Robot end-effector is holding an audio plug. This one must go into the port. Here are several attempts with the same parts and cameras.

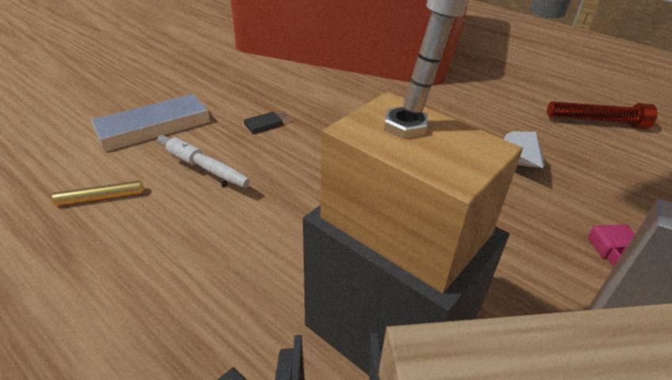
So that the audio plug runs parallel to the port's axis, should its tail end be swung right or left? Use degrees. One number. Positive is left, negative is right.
8
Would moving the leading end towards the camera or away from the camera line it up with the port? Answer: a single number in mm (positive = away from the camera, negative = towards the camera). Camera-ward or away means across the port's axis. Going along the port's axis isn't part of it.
-1
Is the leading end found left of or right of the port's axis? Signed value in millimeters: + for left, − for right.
-1
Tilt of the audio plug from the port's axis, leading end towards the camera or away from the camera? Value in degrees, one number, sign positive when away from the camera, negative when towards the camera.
-5
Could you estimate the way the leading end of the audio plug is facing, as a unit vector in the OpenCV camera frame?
[-0.19, 0.79, 0.58]
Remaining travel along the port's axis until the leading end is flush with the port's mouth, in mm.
2 mm

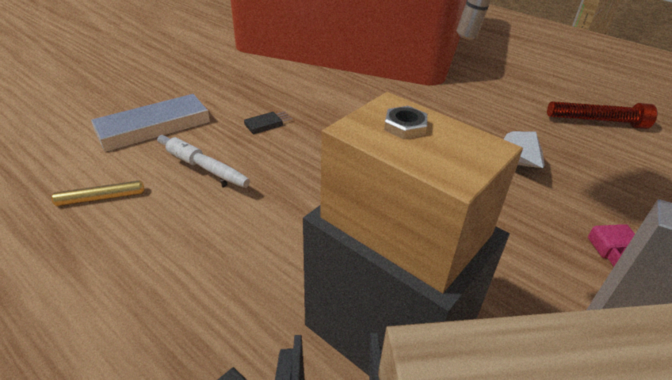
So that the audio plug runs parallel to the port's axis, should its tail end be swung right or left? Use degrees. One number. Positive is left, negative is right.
7
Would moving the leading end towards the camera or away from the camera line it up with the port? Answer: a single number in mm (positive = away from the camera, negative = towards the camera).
-15
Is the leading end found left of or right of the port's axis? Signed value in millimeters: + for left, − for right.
-13
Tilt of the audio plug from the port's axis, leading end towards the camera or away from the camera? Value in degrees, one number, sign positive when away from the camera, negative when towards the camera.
1
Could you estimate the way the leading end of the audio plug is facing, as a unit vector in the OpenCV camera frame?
[-0.15, 0.72, 0.67]
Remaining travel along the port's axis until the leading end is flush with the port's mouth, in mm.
21 mm

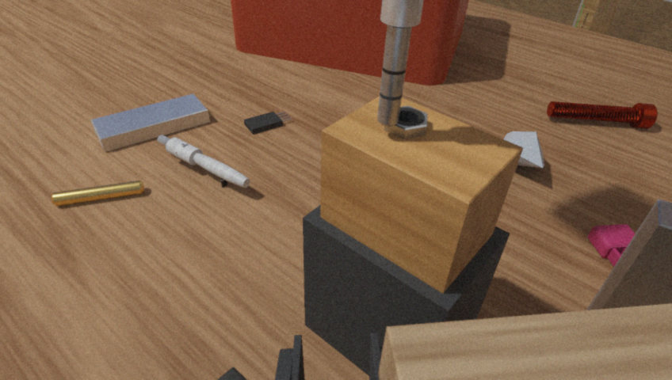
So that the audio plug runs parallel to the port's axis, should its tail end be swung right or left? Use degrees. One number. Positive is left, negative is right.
0
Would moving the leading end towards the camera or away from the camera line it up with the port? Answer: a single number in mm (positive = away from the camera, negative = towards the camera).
7
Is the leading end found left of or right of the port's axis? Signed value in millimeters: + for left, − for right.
6
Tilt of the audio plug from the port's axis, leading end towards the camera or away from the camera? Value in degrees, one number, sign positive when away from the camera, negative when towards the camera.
-2
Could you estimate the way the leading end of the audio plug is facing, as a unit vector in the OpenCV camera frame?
[-0.04, 0.78, 0.62]
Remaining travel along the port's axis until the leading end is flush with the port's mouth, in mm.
1 mm

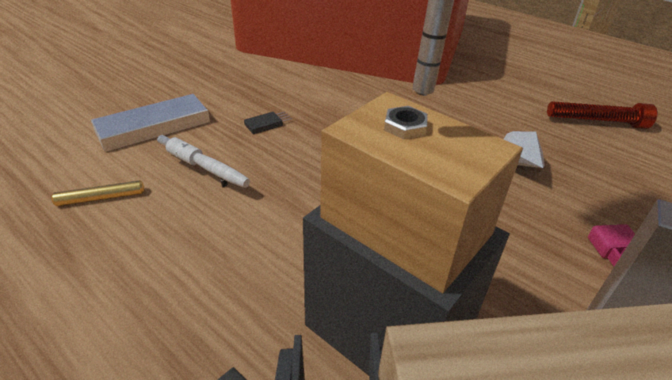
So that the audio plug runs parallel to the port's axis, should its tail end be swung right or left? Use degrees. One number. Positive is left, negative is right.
2
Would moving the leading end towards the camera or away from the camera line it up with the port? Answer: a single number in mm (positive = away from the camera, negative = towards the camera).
2
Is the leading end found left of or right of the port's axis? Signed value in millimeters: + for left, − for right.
-3
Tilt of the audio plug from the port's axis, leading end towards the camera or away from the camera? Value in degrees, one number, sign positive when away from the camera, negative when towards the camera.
-3
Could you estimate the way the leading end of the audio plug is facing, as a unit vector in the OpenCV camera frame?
[-0.07, 0.79, 0.61]
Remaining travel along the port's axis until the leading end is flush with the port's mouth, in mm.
10 mm

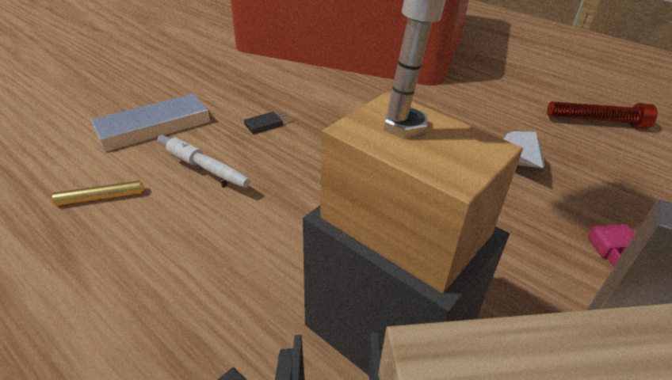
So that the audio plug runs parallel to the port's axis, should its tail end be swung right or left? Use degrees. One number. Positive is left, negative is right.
5
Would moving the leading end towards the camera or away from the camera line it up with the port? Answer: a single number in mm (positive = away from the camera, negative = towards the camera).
5
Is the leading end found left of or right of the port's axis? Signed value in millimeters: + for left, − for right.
3
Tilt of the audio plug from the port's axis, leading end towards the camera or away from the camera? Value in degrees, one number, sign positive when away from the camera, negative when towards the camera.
-3
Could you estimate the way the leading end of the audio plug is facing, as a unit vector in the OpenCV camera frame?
[-0.13, 0.78, 0.61]
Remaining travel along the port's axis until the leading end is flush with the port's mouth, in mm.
2 mm

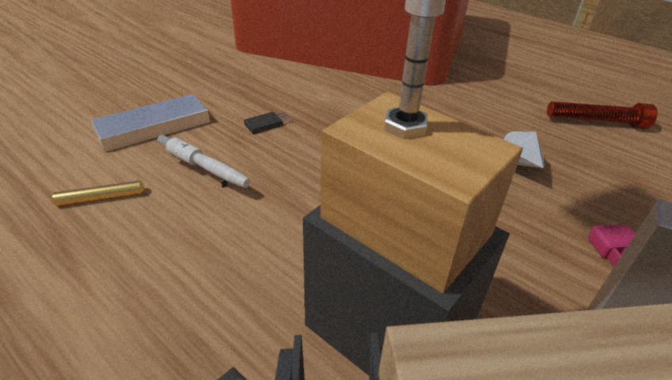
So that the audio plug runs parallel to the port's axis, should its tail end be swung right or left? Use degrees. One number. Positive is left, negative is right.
0
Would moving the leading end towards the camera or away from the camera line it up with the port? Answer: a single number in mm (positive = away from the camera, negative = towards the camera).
0
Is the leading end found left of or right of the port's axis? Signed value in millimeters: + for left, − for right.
0
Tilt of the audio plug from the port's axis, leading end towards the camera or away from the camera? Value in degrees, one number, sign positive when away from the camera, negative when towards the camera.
0
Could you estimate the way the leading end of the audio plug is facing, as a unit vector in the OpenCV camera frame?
[-0.03, 0.76, 0.64]
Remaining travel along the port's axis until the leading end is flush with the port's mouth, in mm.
2 mm

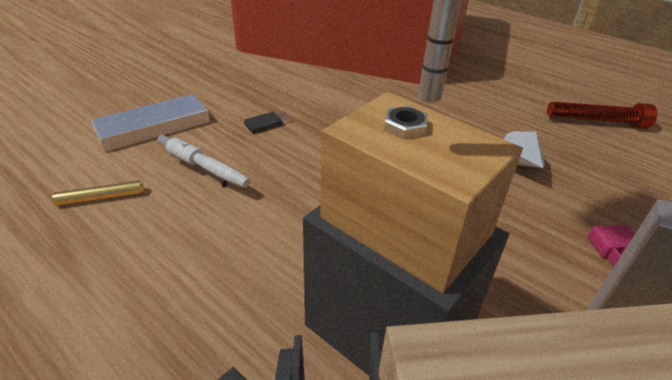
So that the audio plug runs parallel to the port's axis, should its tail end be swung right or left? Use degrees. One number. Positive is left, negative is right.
0
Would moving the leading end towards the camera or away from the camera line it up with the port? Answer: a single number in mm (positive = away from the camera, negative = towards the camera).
11
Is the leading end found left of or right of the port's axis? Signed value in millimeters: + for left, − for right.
-6
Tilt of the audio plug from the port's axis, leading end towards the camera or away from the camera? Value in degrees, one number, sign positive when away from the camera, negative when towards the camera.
0
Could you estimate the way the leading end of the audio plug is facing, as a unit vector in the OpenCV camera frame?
[-0.03, 0.76, 0.64]
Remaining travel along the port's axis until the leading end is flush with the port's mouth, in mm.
12 mm

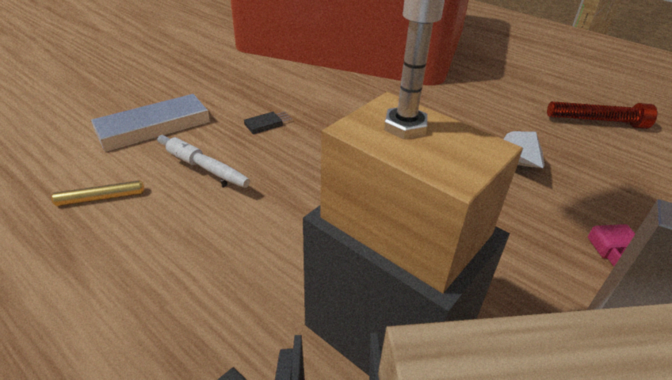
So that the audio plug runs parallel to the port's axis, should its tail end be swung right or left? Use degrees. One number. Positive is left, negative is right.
0
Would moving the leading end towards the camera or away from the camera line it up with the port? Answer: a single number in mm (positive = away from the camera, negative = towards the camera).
0
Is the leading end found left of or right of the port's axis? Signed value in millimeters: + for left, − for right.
0
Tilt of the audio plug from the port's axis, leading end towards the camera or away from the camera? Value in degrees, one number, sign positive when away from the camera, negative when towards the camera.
0
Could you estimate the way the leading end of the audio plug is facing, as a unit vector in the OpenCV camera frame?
[-0.03, 0.76, 0.64]
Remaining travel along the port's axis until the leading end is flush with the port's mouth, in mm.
1 mm
